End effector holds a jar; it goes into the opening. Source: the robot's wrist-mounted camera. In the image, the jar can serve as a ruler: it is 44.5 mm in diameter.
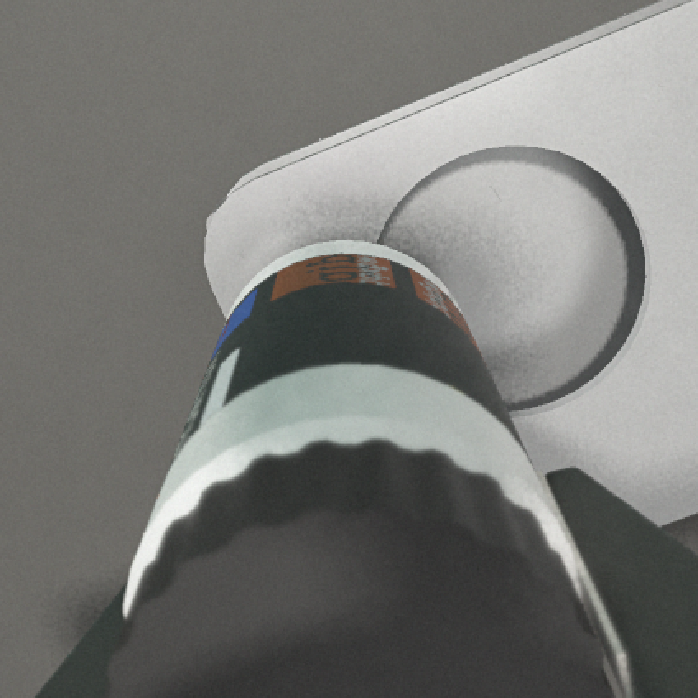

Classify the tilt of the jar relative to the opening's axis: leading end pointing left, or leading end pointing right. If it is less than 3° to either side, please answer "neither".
neither
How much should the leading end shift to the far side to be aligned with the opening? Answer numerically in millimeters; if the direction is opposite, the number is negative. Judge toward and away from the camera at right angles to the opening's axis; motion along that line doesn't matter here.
-3
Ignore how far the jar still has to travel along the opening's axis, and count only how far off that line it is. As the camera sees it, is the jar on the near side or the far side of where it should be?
the far side
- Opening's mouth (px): (509, 287)
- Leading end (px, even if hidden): (345, 359)
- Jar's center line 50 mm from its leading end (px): (350, 505)
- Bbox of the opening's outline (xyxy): [368, 145, 650, 417]
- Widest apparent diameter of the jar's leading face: 227 px
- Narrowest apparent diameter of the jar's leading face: 213 px
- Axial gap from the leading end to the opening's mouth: 3 mm
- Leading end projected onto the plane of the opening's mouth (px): (345, 354)
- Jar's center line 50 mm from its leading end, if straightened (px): (350, 505)
